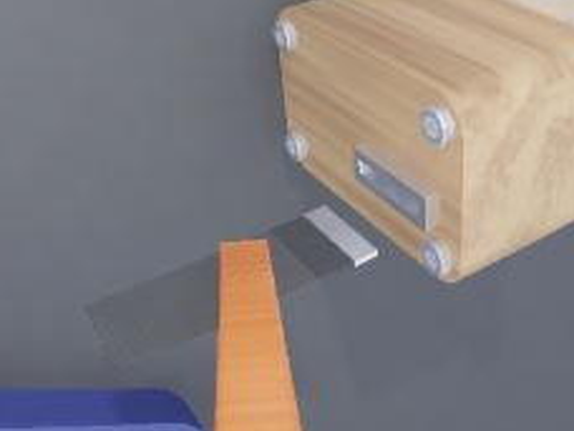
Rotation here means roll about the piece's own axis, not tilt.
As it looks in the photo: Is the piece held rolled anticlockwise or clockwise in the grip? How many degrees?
0°
